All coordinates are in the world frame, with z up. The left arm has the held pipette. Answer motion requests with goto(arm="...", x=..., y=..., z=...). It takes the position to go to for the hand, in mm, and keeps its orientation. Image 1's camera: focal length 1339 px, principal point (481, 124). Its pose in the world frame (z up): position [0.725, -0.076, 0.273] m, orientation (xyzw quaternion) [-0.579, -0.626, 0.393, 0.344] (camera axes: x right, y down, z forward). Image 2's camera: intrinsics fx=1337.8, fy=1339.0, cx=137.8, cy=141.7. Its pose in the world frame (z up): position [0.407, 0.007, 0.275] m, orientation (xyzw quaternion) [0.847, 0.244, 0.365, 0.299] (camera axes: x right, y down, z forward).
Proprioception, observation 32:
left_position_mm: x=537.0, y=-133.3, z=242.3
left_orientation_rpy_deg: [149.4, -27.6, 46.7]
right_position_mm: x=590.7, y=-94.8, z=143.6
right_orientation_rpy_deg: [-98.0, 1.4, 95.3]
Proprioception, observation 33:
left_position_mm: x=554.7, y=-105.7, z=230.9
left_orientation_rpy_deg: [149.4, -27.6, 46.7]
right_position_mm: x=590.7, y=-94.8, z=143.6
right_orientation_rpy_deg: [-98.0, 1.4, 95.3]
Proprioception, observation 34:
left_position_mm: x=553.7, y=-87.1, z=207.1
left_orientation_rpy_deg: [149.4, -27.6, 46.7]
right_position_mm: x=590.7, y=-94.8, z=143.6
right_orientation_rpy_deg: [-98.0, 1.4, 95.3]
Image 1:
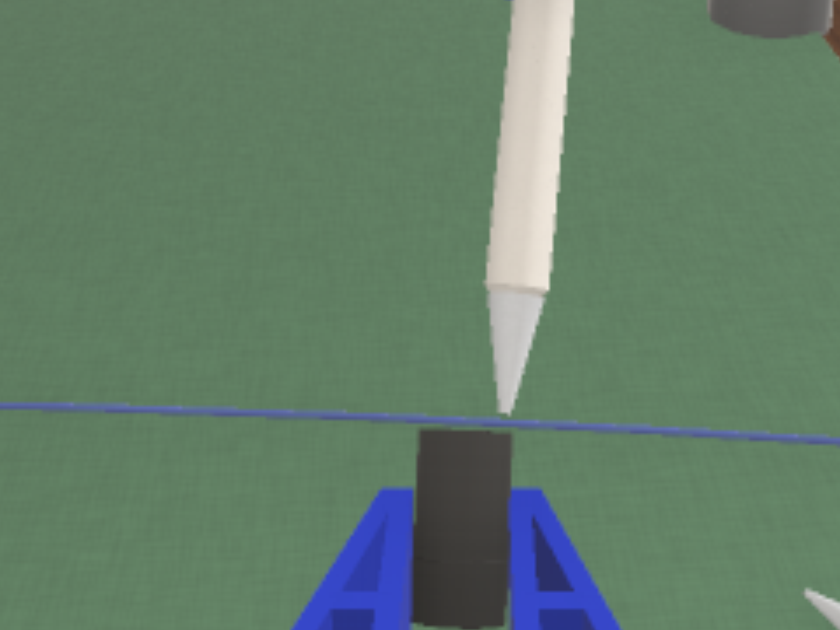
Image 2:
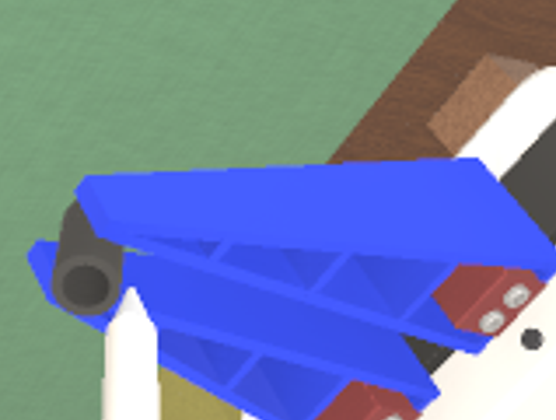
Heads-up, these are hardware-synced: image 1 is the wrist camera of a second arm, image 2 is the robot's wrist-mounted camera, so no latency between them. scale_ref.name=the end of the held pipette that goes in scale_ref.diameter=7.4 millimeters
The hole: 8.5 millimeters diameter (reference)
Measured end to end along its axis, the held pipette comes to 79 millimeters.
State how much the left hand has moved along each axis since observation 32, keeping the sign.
x=16.7, y=46.2, z=-35.2

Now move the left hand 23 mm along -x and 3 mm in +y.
goto(arm="left", x=530.7, y=-84.1, z=207.1)

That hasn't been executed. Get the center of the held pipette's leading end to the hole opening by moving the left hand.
goto(arm="left", x=550.6, y=-92.6, z=201.5)
